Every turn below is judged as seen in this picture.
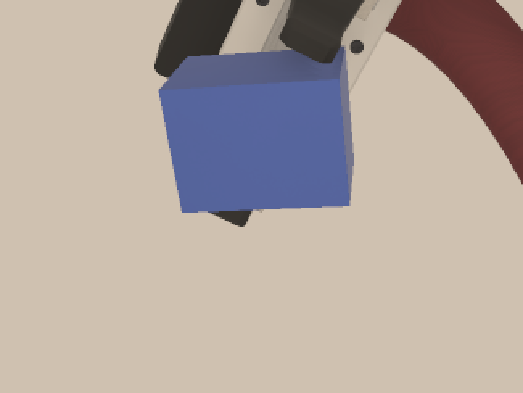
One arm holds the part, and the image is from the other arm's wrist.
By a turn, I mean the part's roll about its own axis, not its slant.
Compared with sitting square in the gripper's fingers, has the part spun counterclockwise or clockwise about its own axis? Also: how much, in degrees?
32° counterclockwise
